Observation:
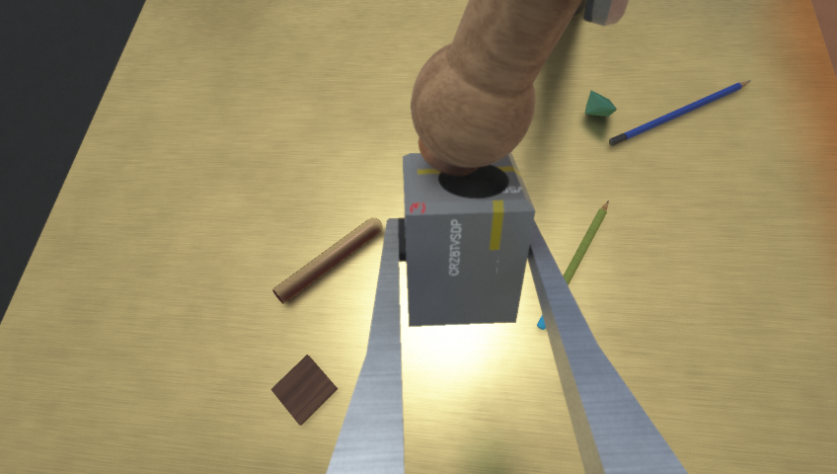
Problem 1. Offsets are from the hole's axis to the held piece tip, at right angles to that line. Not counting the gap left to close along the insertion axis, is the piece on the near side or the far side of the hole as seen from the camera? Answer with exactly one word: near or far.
far
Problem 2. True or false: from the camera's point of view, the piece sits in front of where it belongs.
False
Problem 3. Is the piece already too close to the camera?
No
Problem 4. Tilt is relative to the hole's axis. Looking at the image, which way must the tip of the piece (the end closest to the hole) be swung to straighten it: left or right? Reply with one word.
right
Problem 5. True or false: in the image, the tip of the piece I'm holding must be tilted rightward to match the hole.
True
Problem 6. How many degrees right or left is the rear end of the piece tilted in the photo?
19.1° right.
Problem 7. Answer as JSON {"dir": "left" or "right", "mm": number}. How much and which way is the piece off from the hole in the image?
{"dir": "left", "mm": 8}
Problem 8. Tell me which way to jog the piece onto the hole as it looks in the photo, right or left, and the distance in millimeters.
Right, 8 millimeters
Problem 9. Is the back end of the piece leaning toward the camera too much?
Yes
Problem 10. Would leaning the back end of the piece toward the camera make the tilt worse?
Yes
